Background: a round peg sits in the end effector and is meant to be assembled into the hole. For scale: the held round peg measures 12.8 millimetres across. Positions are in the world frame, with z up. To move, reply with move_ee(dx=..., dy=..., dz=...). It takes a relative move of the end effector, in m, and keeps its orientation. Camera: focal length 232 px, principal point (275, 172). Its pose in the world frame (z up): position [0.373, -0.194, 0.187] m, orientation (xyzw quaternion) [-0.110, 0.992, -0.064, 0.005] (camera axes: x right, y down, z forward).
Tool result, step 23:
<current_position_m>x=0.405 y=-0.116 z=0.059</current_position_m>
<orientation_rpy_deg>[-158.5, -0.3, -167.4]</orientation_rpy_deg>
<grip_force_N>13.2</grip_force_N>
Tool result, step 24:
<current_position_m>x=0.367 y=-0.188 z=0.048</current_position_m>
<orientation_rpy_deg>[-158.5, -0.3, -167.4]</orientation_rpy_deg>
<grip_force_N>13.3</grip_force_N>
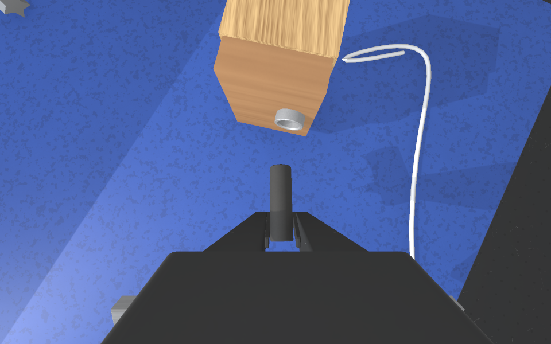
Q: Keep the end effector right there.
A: move_ee(dx=0.000, dy=0.000, dz=0.000)

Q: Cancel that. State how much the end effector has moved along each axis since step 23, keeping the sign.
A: x=-0.038 y=-0.072 z=-0.011

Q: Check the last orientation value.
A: [-158.5, -0.3, -167.4]
